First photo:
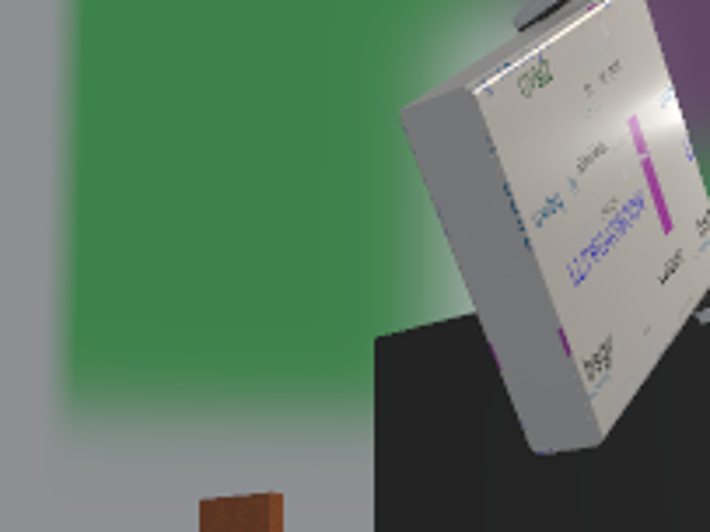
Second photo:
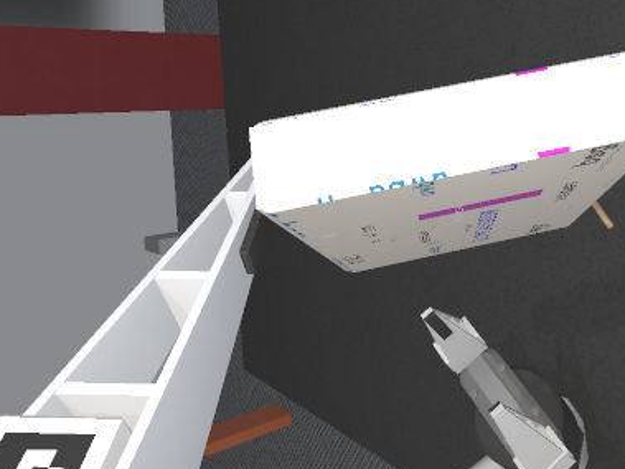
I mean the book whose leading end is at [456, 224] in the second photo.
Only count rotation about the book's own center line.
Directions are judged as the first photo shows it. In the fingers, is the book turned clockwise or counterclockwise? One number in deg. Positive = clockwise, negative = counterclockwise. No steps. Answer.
13

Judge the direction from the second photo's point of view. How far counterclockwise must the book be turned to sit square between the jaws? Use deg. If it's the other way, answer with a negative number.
-13

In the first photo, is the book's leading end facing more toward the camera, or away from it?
toward

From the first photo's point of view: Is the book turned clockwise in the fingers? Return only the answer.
yes

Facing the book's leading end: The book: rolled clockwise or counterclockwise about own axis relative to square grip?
clockwise
